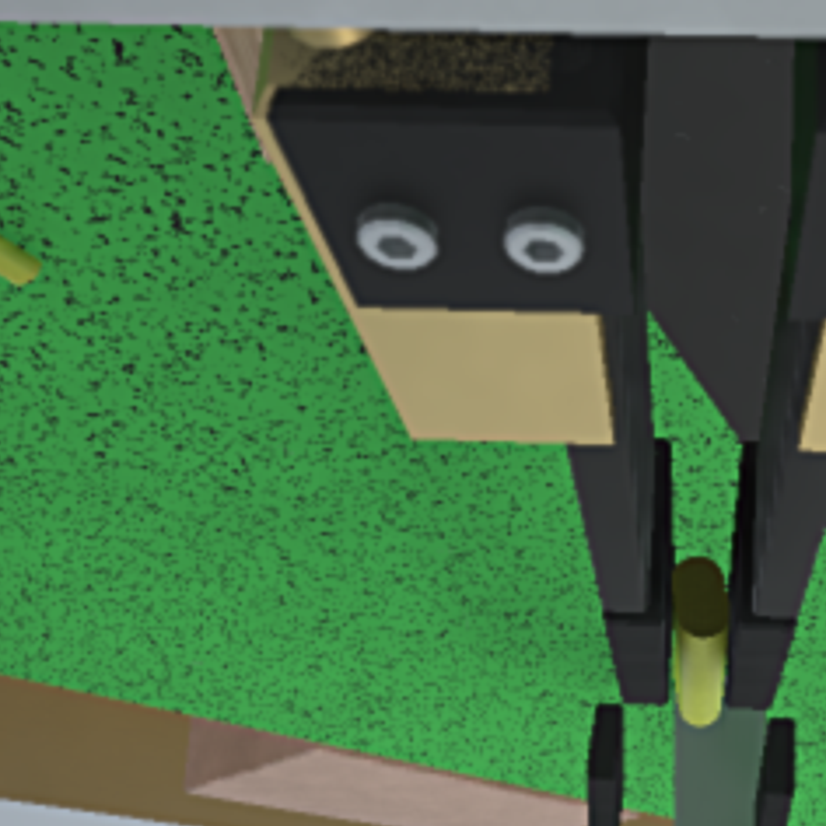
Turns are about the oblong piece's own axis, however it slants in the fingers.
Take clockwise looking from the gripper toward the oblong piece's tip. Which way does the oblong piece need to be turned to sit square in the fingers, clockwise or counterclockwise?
Clockwise
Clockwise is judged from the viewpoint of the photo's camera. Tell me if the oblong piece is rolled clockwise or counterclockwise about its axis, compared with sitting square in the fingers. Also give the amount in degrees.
Counterclockwise, 12°
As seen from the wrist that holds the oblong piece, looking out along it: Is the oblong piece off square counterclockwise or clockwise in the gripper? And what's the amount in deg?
Counterclockwise, 12°
